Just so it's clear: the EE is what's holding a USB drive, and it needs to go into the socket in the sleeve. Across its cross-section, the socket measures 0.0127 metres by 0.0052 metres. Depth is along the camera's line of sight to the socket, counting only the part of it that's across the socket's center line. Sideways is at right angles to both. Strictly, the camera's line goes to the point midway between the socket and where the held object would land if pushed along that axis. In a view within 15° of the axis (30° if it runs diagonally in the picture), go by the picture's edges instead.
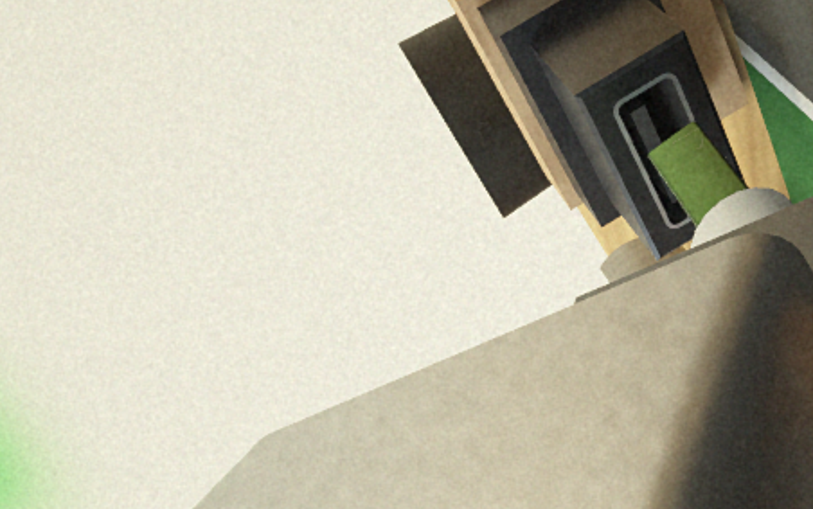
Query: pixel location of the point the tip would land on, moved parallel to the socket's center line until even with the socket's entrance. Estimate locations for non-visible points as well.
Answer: (670, 153)
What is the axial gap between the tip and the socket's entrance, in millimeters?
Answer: 7.4
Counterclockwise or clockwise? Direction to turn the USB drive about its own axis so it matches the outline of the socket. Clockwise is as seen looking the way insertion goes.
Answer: clockwise
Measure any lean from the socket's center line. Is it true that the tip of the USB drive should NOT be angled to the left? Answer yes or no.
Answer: no
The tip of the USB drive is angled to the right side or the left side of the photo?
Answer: It is angled to the right side.
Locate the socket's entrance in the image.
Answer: (671, 154)
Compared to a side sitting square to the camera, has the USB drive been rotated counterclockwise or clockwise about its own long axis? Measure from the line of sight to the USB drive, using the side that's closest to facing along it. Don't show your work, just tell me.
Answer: clockwise
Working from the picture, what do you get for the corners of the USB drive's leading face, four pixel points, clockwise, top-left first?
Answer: (645, 153), (694, 117), (758, 222), (713, 253)
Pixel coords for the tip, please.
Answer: (704, 189)
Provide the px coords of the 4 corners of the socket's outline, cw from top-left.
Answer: (615, 107), (670, 74), (722, 197), (672, 227)
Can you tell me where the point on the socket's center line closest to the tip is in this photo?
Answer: (705, 190)
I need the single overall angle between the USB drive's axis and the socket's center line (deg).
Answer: 4.8
